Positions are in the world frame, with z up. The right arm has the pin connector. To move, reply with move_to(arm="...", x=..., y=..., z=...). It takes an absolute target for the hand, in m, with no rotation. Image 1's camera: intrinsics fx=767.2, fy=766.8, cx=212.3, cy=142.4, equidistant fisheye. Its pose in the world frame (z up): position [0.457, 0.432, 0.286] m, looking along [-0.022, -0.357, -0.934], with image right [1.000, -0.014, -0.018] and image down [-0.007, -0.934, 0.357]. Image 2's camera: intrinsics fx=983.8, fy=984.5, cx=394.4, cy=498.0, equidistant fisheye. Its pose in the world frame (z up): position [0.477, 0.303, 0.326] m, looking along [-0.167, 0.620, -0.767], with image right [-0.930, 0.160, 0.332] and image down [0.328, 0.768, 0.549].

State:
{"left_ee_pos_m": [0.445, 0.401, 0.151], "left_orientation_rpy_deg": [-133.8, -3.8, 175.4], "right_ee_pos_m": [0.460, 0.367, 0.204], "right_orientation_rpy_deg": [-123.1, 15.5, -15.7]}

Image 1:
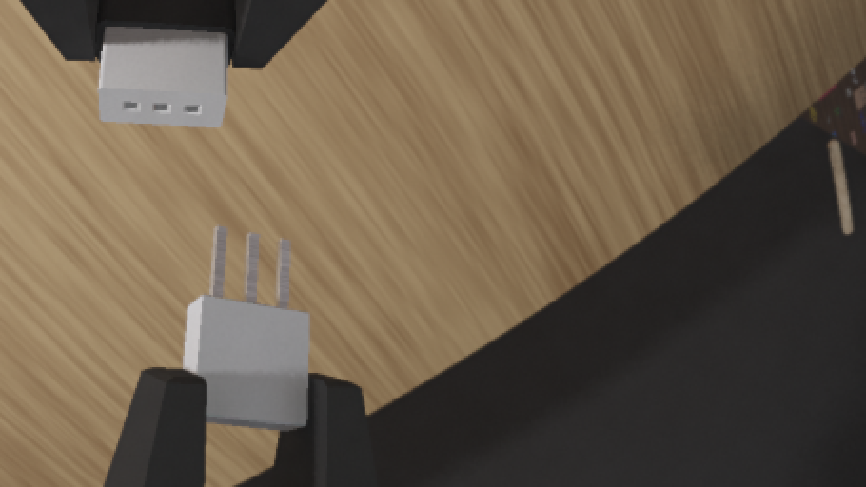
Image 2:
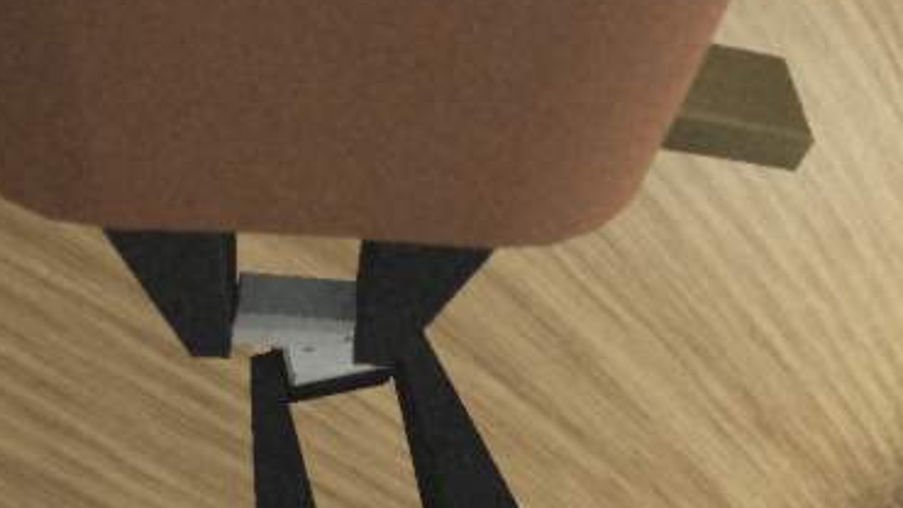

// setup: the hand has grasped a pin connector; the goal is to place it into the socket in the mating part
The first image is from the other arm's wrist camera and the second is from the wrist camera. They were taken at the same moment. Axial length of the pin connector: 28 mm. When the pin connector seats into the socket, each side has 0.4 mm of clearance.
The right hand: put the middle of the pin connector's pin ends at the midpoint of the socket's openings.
move_to(arm="right", x=0.445, y=0.380, z=0.184)

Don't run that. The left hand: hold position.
move_to(arm="left", x=0.445, y=0.401, z=0.151)
